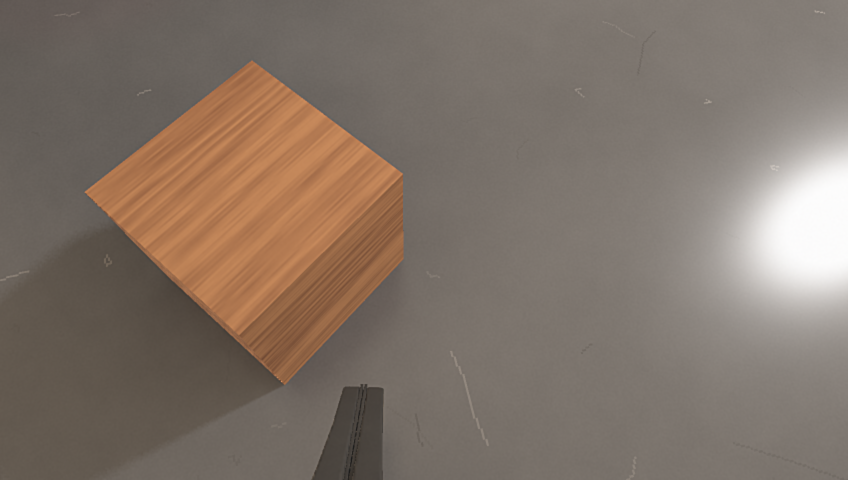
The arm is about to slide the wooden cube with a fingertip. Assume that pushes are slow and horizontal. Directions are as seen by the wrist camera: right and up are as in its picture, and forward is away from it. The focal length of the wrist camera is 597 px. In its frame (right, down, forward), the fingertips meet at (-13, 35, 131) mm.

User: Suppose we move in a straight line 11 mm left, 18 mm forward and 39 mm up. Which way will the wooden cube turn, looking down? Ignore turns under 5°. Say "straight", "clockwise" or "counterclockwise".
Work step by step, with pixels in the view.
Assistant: The push goes from (364, 398) to (325, 223).
In the view, it goes mostly up.
The center of mass is at (269, 230). Projected to the push's height, it's at (259, 209).
The push's line passes right of the center of mass.
Pushing up, right of the center of mass, turns it counterclockwise.
Answer: counterclockwise

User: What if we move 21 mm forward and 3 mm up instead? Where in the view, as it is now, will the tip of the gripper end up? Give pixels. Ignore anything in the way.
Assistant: (372, 365)

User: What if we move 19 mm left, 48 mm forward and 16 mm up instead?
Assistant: (316, 301)

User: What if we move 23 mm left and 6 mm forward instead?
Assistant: (265, 392)
